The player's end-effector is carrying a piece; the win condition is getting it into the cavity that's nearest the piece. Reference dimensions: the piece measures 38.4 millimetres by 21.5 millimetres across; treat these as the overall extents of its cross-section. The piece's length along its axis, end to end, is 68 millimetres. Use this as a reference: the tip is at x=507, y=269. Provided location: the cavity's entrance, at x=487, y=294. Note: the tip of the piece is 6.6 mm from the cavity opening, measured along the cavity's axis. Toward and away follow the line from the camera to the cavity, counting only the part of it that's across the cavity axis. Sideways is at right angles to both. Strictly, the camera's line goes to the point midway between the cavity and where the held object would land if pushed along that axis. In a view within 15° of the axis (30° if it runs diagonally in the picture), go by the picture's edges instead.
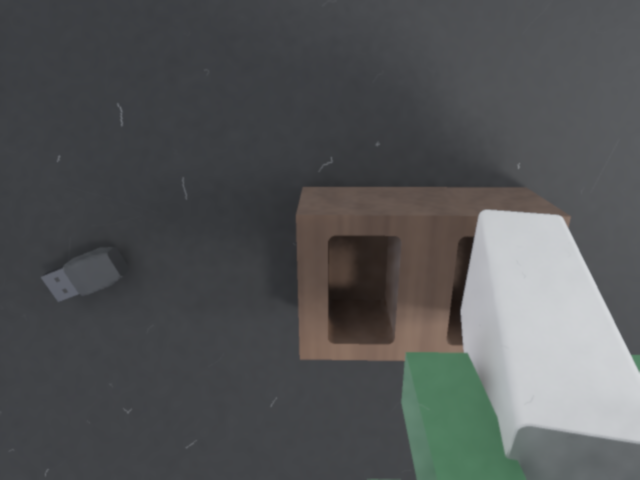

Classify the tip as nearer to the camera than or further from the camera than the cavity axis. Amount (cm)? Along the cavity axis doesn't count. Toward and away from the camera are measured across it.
0.8 cm nearer
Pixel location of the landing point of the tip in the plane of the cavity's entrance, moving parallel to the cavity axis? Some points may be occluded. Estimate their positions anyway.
x=499, y=260
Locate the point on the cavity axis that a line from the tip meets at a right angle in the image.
x=494, y=304
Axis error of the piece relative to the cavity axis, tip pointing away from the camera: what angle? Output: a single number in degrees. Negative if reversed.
-1
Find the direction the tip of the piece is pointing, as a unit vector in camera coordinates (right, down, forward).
[0.22, -0.52, 0.82]
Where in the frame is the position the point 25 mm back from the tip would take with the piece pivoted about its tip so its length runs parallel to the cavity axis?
x=545, y=315
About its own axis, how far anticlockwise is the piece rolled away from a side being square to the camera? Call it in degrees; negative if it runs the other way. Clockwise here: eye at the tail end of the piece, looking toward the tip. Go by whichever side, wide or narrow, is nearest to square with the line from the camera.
-21
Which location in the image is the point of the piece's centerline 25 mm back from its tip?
x=521, y=328
